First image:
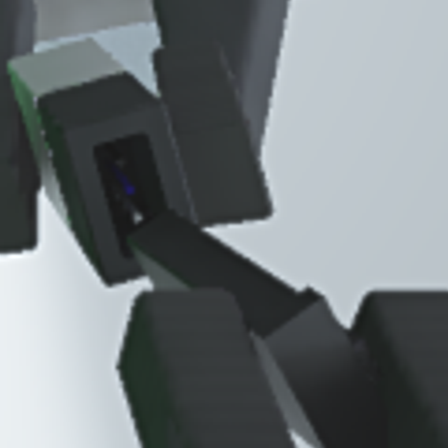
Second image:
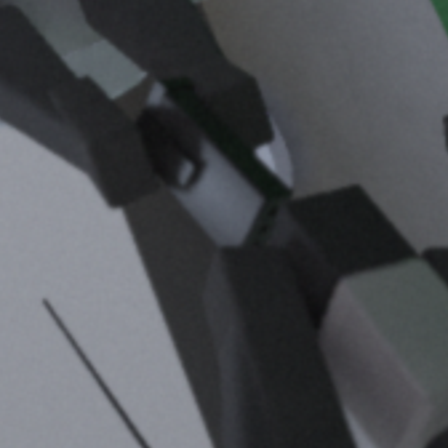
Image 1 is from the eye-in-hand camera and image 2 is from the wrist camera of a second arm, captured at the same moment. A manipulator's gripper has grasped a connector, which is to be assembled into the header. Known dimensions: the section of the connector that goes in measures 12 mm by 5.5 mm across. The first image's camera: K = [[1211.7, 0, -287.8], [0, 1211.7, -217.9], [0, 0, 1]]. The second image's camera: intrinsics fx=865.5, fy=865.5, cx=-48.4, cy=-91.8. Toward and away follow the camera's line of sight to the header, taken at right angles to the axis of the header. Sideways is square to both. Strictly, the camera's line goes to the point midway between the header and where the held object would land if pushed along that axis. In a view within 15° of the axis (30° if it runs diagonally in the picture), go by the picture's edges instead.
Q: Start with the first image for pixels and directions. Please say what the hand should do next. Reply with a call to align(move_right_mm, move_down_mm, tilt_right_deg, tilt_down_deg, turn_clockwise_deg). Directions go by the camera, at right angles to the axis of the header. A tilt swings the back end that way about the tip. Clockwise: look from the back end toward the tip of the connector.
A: align(-2.1, -5.1, -10, 4, 13)

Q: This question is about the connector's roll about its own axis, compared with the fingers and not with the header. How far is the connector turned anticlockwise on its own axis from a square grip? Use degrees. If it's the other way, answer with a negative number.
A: 30

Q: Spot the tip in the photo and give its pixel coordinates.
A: (176,273)

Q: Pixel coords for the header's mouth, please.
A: (135,195)

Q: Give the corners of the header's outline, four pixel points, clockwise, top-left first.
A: (90,146), (146,130), (178,245), (123,261)

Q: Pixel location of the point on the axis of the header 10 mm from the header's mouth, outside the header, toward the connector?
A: (171,240)

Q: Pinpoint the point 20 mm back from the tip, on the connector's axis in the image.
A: (312,374)

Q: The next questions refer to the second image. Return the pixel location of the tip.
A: (263,229)

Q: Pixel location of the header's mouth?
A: (304,238)

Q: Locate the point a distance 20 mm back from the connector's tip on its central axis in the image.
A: (167,124)

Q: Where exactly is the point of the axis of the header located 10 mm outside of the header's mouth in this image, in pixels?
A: (258,175)

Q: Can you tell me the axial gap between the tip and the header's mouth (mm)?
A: 5.9 mm

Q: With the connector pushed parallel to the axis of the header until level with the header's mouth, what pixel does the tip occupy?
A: (290,267)

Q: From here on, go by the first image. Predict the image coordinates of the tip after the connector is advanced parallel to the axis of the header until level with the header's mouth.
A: (154,245)
